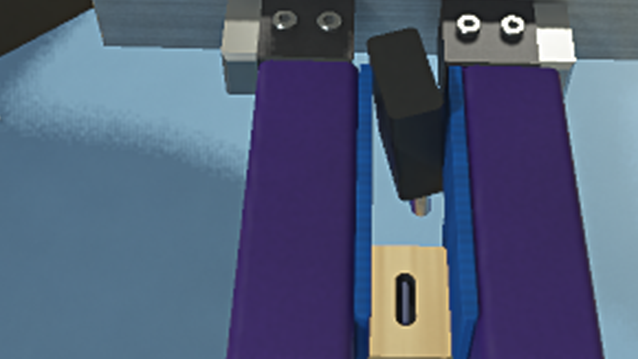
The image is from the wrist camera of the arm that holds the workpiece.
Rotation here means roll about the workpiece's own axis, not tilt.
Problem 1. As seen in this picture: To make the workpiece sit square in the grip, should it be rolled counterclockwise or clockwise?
clockwise
